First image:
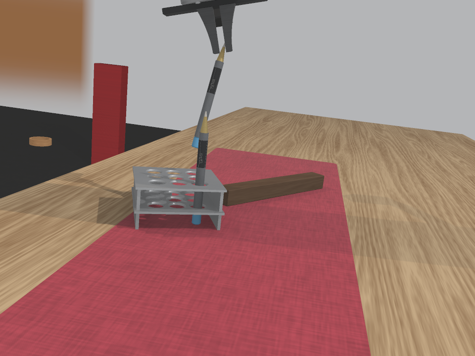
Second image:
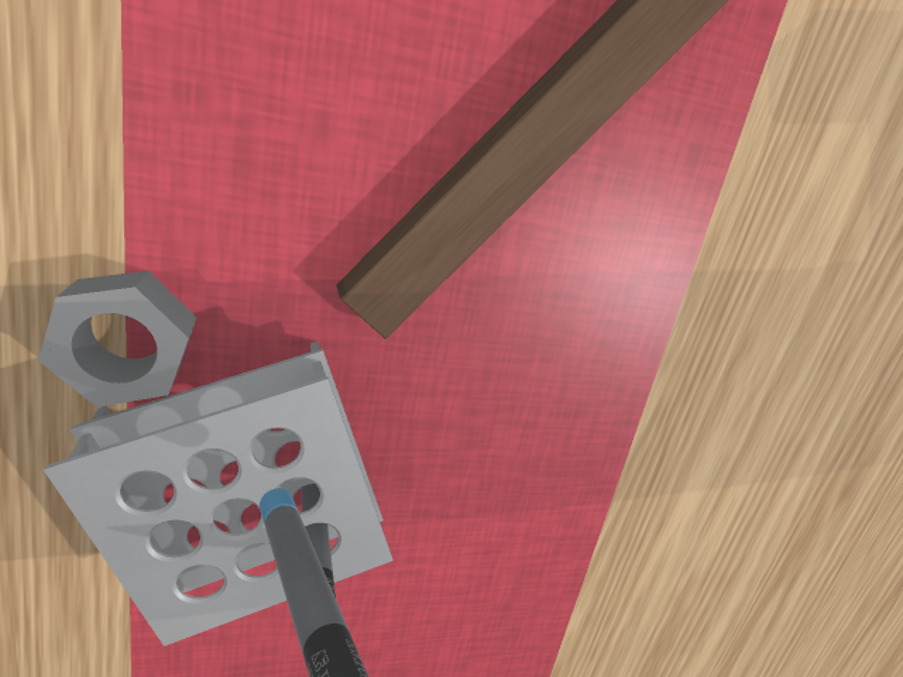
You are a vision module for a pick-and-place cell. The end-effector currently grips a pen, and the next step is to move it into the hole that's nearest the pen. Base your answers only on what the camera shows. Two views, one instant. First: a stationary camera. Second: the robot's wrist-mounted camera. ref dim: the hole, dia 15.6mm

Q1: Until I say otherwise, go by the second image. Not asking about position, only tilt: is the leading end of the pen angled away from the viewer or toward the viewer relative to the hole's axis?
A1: Away
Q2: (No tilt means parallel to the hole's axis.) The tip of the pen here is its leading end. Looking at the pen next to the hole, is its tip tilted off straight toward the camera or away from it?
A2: Its tip is tilted off away from the camera.
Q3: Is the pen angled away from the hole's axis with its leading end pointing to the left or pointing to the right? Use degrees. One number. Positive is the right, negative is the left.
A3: -9
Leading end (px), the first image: [195, 147]
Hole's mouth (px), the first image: [193, 173]
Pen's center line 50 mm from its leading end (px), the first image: [208, 102]
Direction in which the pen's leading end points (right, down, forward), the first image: [-0.28, 0.96, 0.08]
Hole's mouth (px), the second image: [276, 450]
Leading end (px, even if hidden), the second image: [275, 501]
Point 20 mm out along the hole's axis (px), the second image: [276, 487]
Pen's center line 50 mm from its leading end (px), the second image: [315, 612]
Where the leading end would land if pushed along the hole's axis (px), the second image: [276, 448]
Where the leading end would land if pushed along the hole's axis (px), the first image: [193, 172]
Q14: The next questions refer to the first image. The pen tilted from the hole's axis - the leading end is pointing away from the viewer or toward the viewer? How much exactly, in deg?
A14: Toward, 9 deg
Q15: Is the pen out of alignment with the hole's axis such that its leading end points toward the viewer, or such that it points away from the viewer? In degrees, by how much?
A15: Toward, 9 deg
